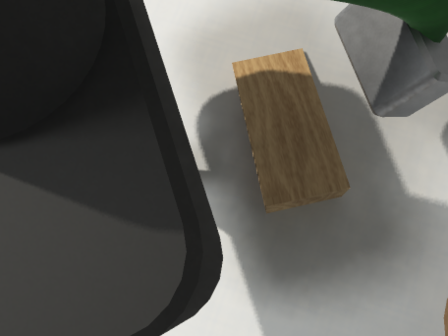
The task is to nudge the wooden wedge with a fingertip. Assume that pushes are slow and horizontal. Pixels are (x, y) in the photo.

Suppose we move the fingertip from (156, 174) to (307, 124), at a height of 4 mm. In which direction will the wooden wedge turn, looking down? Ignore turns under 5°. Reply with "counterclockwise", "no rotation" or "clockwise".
clockwise
